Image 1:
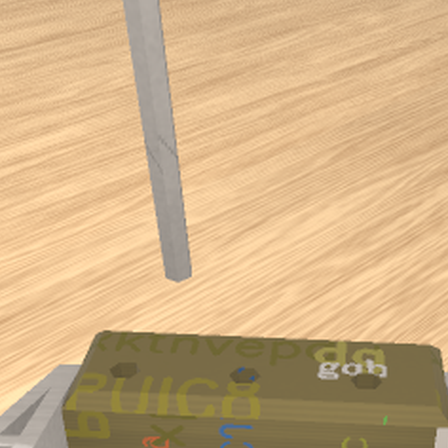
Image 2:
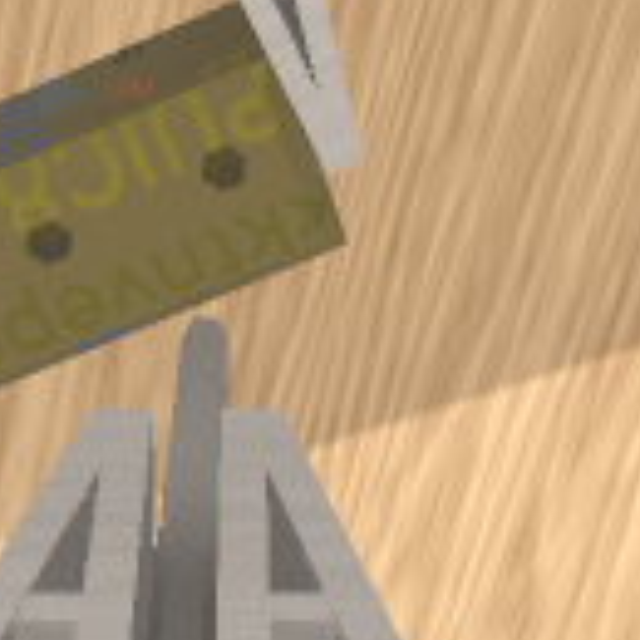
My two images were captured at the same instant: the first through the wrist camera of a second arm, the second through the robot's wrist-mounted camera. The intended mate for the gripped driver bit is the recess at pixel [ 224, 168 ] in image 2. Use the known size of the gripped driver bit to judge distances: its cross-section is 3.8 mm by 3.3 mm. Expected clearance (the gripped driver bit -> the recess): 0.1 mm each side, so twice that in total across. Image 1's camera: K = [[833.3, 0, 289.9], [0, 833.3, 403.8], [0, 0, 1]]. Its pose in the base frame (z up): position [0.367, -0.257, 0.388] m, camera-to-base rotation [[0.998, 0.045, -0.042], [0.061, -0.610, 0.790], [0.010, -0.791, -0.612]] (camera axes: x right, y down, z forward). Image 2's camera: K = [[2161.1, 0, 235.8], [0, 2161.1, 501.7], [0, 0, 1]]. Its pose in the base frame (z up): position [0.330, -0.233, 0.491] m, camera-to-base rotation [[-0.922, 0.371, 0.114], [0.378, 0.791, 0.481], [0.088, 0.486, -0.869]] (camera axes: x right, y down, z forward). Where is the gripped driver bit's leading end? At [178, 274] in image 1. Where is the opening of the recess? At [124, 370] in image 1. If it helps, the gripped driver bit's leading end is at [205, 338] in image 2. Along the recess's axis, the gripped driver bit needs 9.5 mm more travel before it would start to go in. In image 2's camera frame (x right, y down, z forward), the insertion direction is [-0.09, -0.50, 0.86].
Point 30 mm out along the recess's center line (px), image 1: [95, 139]
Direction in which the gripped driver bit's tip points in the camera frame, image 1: [0.00, 0.63, 0.77]
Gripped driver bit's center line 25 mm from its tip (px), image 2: [199, 419]
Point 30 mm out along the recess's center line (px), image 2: [263, 328]
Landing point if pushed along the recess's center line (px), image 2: [196, 288]
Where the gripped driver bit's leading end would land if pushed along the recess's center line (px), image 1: [183, 335]
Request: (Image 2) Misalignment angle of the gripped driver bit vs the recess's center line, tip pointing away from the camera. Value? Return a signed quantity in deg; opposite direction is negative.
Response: 14
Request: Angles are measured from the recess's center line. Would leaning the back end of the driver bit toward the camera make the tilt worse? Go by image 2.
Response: Yes
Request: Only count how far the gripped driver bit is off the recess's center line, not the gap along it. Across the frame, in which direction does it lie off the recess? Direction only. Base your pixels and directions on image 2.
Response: left
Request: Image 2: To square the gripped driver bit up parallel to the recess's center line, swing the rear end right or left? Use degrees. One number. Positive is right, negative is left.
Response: 3
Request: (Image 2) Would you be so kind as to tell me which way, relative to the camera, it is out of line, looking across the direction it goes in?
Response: Away from the camera
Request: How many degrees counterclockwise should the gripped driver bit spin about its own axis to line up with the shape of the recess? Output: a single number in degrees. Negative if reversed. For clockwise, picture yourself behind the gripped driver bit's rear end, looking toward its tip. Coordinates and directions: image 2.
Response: 23
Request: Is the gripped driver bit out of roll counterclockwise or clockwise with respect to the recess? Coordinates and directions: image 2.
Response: Clockwise
